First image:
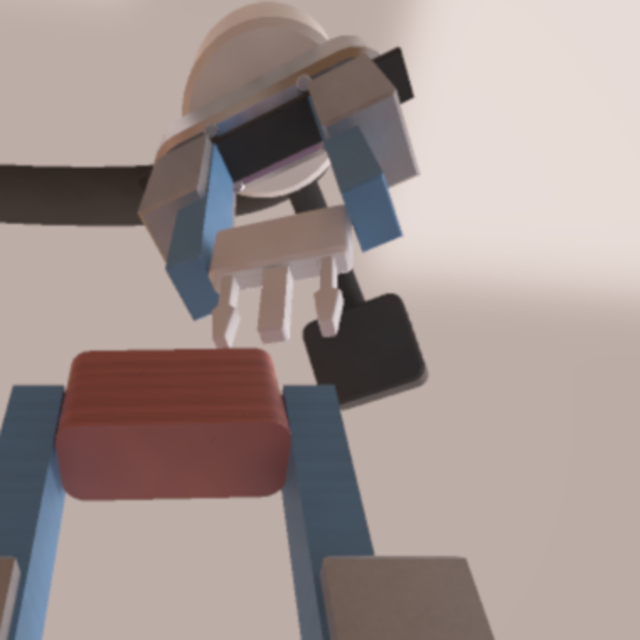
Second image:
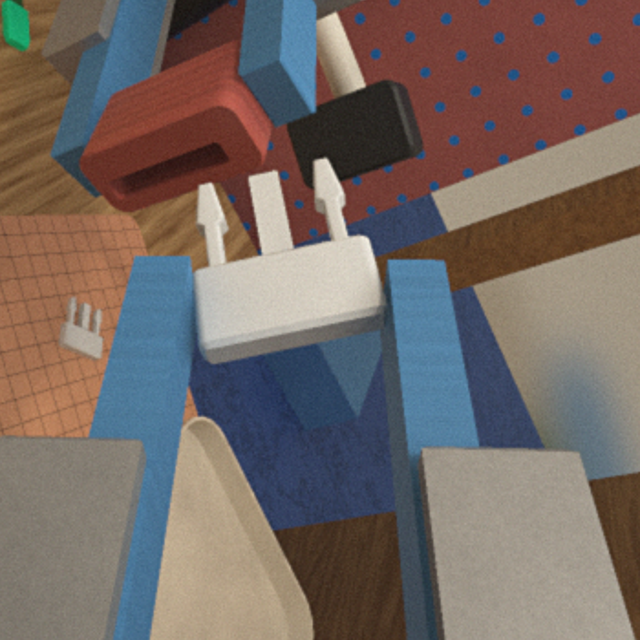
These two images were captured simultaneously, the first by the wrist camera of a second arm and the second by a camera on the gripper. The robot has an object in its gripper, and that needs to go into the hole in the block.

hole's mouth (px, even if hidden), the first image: [162, 377]
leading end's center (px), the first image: [272, 336]
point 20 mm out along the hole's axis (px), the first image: [162, 326]
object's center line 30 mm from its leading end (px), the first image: [281, 243]
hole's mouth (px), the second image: [166, 172]
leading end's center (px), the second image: [264, 179]
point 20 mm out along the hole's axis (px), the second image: [143, 237]
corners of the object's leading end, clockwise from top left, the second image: [197, 185], [327, 157], [329, 173], [203, 200]
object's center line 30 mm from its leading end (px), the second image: [290, 311]
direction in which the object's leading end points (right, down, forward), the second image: [-0.16, -0.84, 0.53]
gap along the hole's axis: 8.4 mm
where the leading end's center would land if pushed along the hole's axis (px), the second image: [269, 152]
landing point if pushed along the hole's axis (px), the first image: [278, 358]
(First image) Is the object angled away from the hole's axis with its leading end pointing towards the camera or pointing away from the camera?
away
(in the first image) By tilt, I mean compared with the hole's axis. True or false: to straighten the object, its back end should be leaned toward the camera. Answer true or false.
false
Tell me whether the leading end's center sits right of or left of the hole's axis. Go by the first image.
right
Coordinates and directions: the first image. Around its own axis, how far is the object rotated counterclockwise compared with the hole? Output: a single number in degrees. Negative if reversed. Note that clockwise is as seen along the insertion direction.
-20
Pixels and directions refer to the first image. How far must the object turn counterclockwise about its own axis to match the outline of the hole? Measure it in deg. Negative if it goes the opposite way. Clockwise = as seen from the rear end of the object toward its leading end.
20
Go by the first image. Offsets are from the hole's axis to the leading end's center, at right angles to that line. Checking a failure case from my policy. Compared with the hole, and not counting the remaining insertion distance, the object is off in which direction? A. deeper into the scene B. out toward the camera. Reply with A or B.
B
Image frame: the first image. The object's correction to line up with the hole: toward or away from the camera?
Away
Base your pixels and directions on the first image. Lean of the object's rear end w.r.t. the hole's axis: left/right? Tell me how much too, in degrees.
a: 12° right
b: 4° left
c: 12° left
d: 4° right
a
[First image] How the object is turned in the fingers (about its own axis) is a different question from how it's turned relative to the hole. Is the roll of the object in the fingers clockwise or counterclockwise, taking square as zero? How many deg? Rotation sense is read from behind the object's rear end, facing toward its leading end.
counterclockwise, 7°
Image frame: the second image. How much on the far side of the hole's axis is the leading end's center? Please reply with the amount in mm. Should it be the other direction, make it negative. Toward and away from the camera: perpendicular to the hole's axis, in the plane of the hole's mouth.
-13.0
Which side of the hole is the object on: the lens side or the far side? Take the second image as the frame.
the lens side
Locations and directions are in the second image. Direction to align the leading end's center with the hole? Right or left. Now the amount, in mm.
left, 19.3 mm
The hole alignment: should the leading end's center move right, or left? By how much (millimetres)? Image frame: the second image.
left, 19.3 mm
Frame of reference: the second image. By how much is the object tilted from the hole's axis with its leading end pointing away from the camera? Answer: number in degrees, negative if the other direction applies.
-5
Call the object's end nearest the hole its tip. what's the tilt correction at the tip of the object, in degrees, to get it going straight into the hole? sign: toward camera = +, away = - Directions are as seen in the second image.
-5°
